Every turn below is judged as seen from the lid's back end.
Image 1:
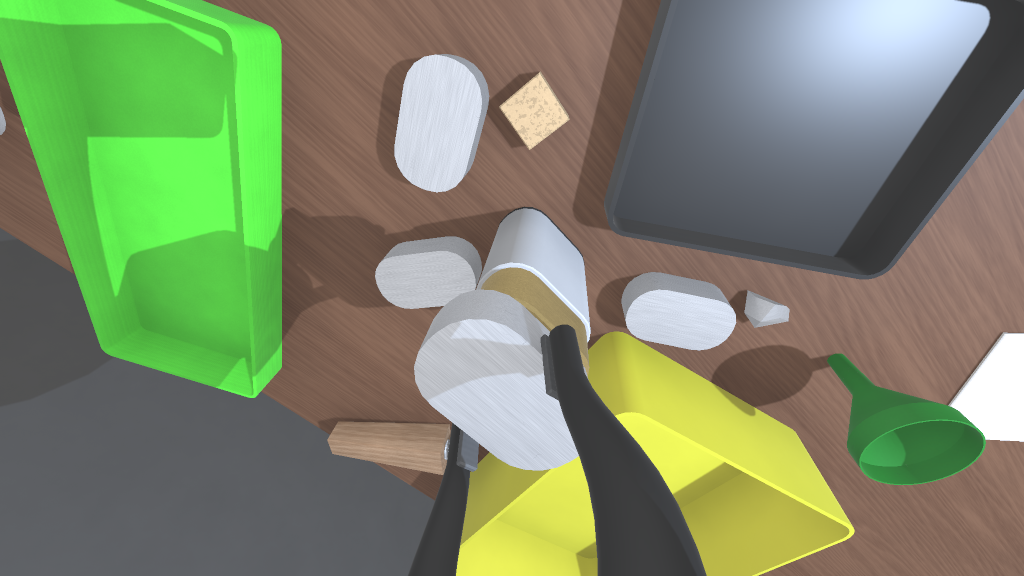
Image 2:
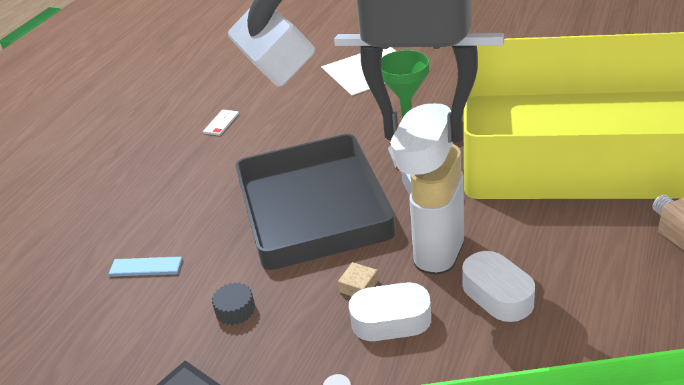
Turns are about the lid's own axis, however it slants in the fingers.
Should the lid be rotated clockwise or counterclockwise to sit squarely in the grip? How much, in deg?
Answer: 6.6° counterclockwise
